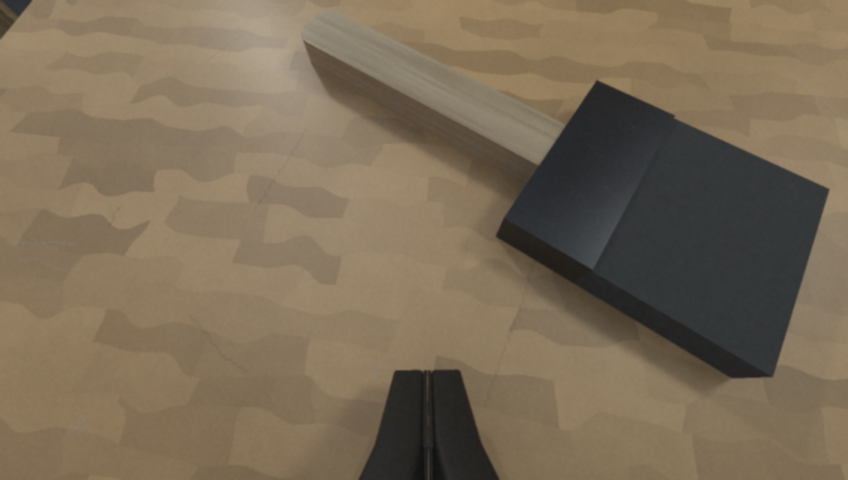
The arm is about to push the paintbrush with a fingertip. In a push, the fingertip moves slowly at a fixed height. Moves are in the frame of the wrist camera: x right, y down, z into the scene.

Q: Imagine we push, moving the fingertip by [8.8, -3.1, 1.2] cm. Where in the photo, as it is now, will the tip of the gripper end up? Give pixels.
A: [746, 260]

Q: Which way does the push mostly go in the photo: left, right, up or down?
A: right

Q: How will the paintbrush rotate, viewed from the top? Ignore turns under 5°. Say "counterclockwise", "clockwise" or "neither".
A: counterclockwise
